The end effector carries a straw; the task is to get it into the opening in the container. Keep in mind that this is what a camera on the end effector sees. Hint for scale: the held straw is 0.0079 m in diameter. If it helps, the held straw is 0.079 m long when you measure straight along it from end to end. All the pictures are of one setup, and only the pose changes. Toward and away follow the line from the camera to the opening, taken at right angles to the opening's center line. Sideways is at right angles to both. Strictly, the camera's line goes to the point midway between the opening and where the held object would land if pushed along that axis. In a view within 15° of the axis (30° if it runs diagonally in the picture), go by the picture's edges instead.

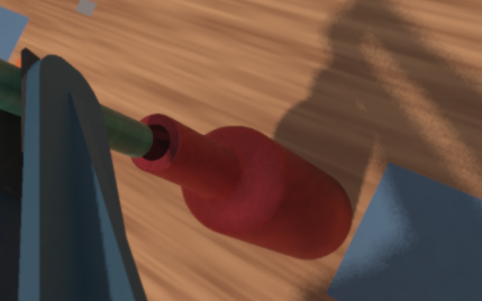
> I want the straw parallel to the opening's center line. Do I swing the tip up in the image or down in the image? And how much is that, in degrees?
down, 1°

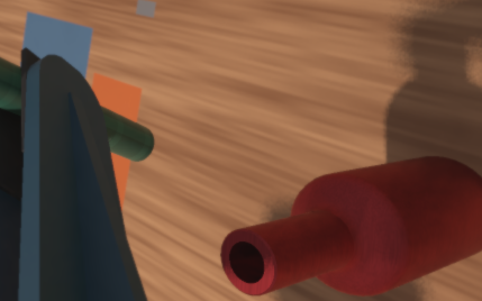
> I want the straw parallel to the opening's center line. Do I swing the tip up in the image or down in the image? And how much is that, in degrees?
up, 14°

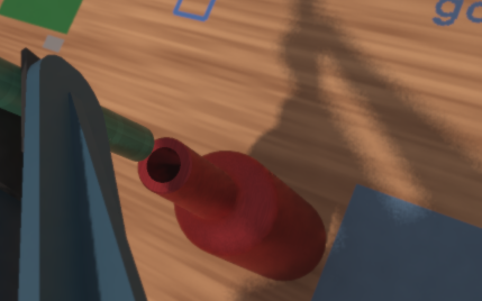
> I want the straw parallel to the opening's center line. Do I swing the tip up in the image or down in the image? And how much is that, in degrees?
down, 5°

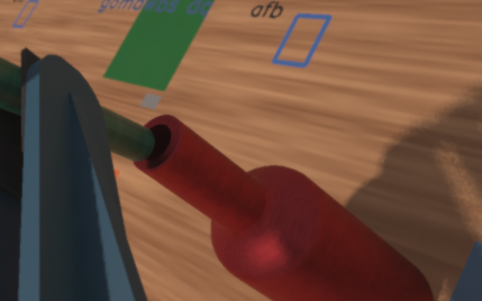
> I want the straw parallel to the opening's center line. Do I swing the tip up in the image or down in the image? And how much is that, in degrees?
down, 7°

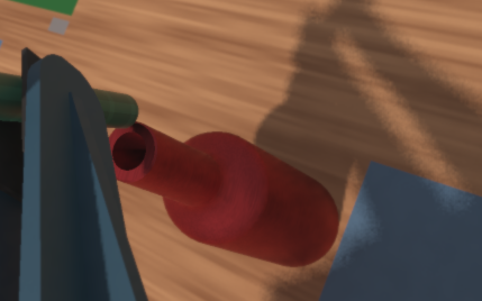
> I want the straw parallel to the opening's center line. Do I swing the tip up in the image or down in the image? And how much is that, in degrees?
down, 9°

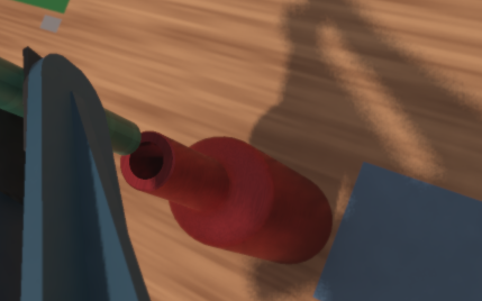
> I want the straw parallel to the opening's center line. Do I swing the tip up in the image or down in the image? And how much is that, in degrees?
0°

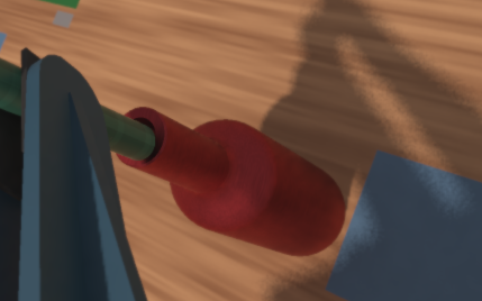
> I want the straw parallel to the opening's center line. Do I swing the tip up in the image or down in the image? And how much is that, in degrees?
down, 1°

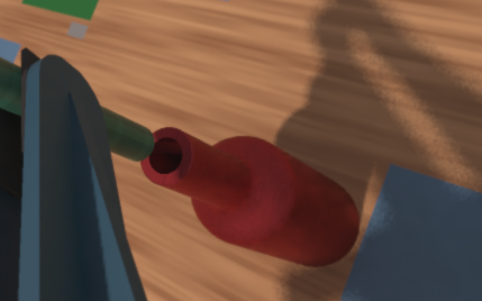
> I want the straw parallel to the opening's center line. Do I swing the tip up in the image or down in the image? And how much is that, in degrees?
0°
